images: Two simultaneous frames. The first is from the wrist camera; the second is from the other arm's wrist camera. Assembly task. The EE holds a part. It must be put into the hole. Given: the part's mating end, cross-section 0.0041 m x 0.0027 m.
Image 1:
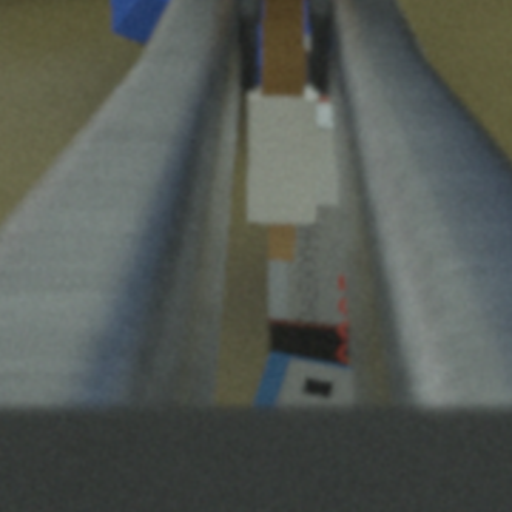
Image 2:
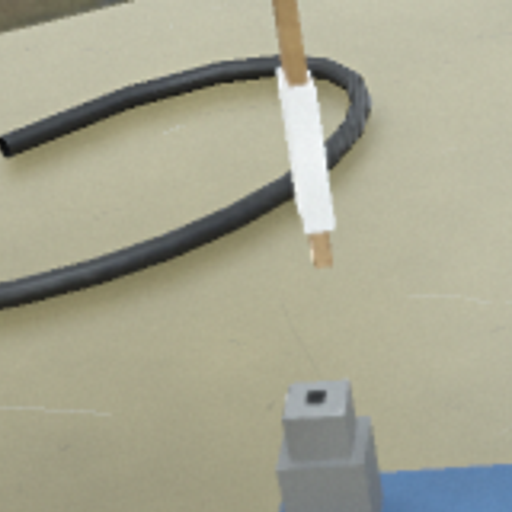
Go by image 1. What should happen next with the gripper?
Turn the part 14° clockwise, as seen from its tail end. Shift the part 5.7 mm right and 4.8 mm toward the camera. Then guide it straight in.
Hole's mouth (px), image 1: [317, 387]
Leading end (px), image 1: [281, 255]
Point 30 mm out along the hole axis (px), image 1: [320, 205]
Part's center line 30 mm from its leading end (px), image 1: [283, 69]
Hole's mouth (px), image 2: [315, 397]
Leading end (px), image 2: [322, 262]
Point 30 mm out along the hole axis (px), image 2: [280, 203]
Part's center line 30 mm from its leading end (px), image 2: [291, 50]
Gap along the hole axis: 18.2 mm
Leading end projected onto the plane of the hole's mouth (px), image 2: [341, 375]
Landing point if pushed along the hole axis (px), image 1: [281, 361]

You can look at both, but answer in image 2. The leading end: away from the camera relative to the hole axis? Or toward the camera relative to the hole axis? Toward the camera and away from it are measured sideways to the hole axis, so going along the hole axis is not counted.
Away

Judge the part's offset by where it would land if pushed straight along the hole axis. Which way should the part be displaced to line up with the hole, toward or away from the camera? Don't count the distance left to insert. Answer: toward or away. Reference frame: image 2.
toward
